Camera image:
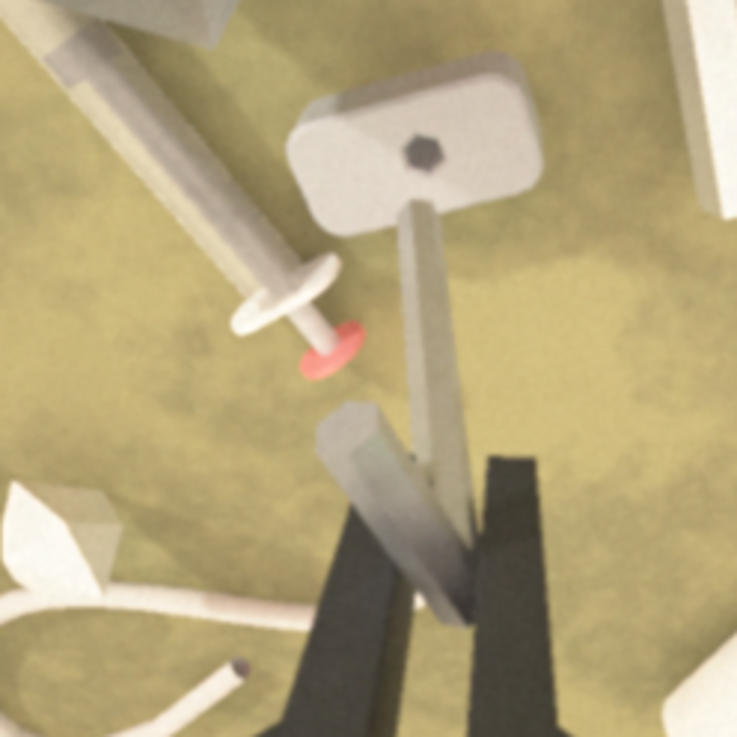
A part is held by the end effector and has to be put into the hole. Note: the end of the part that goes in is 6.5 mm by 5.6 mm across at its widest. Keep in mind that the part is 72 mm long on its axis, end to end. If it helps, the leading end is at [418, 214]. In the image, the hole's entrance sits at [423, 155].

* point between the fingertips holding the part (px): [453, 507]
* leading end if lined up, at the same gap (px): [408, 216]
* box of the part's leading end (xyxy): [397, 197, 438, 230]
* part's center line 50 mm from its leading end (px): [440, 450]
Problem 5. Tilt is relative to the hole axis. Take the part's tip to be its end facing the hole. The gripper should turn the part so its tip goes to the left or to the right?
So the tip goes to the right.
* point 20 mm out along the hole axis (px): [410, 208]
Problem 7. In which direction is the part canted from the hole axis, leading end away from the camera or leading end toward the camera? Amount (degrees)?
toward, 3°
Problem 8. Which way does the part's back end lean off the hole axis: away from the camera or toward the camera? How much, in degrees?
away, 3°
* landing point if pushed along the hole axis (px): [432, 153]
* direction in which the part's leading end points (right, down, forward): [-0.14, -0.65, 0.75]
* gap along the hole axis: 22.9 mm
